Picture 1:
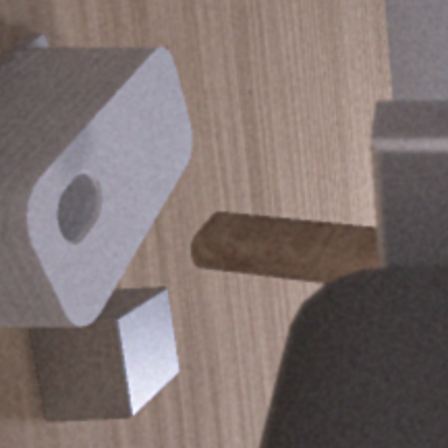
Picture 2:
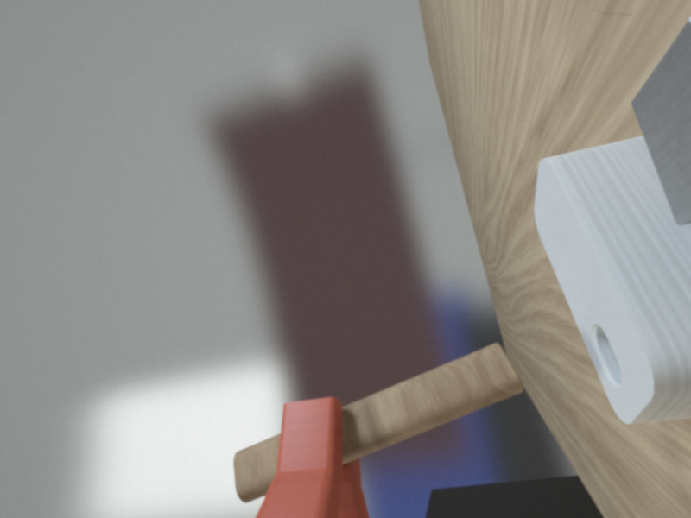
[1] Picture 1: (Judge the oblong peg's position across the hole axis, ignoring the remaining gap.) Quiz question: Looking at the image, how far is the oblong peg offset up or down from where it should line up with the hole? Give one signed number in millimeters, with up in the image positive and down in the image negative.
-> -6.1 mm
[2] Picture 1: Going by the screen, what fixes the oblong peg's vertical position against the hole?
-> Bring it higher
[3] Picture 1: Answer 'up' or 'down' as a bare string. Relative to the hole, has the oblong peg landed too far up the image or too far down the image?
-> down
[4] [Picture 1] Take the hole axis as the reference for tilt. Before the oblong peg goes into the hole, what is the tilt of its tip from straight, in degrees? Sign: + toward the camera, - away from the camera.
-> -13°
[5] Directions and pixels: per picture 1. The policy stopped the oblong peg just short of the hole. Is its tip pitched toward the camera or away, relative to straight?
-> Its tip is pitched away from the camera.
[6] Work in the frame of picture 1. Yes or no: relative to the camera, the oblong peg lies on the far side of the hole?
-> Yes
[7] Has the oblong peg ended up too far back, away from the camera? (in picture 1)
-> Yes
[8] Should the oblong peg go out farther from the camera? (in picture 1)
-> No
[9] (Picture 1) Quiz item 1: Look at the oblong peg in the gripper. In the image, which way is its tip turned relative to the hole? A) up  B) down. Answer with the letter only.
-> A
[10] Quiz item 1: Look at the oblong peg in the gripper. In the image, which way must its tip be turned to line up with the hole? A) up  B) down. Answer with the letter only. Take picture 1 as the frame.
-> B
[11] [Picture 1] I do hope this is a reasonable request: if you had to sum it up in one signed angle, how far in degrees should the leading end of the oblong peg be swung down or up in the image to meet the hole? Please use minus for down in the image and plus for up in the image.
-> -5°
